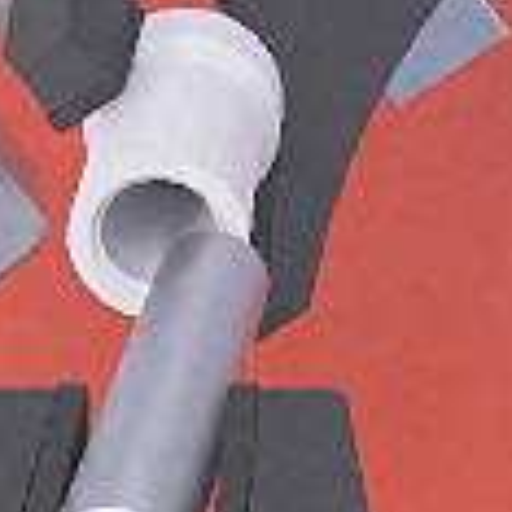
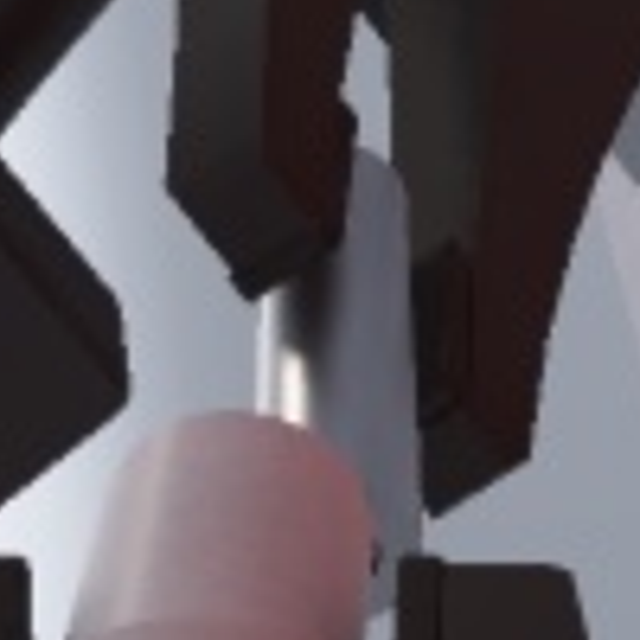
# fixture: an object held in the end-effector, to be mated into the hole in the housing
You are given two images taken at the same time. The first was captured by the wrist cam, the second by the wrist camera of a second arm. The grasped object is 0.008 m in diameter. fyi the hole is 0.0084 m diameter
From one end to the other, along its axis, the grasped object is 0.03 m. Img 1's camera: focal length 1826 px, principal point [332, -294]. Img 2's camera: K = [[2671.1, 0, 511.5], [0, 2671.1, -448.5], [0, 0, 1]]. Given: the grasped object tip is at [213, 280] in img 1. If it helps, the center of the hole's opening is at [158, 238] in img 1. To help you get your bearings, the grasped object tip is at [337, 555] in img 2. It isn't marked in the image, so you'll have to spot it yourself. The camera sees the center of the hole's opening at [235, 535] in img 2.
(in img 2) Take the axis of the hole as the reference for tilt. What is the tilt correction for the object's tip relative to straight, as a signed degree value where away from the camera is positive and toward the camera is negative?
-4°
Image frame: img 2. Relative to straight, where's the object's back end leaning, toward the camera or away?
It's leaning toward the camera.
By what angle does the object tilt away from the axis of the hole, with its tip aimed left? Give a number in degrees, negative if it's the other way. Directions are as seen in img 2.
-4
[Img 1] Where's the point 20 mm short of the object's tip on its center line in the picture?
[154, 456]
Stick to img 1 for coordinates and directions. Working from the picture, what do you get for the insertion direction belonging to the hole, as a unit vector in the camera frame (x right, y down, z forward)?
[0.02, -0.24, 0.97]
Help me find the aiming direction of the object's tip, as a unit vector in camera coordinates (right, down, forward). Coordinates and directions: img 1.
[0.12, -0.23, 0.97]
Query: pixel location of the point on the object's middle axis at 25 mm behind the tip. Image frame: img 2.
[336, 254]
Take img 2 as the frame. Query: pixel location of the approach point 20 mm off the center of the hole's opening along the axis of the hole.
[272, 313]
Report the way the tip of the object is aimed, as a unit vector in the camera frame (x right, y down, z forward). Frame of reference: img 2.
[0.07, 0.31, -0.95]
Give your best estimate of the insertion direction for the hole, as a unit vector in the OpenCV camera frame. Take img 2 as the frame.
[0.00, 0.24, -0.97]
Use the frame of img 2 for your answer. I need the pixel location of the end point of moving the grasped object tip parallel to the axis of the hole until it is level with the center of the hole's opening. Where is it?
[336, 562]
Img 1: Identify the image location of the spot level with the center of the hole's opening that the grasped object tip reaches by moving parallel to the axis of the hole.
[213, 276]
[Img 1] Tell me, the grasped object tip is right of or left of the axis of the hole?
right
